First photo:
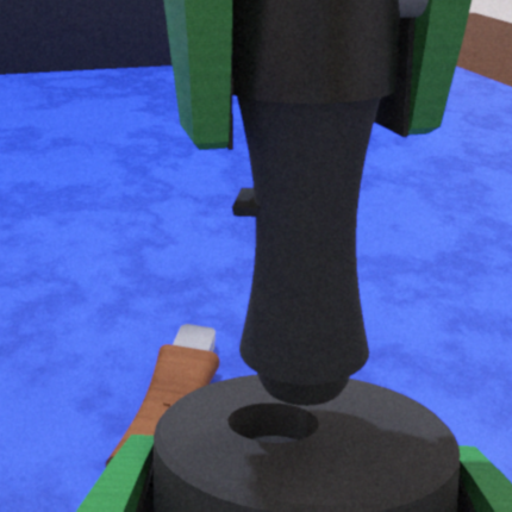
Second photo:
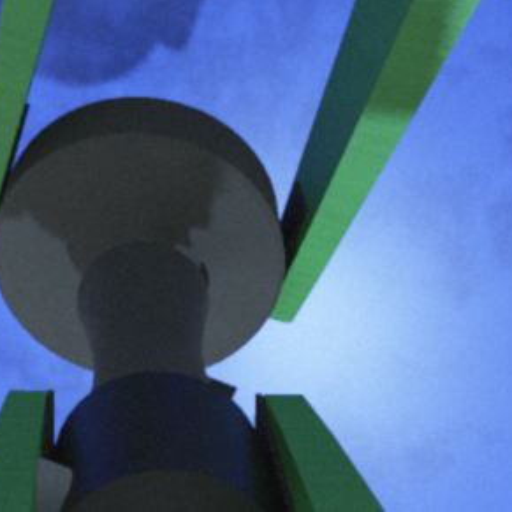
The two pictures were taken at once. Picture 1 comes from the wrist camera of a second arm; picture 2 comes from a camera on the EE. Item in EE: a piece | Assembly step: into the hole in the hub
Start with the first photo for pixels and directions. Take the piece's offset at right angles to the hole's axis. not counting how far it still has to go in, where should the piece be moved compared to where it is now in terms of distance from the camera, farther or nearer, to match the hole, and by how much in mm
farther, 3.8 mm
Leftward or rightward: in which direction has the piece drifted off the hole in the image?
Rightward
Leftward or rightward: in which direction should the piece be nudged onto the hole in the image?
Leftward
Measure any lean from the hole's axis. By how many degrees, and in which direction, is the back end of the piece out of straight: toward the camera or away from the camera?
12°, toward the camera
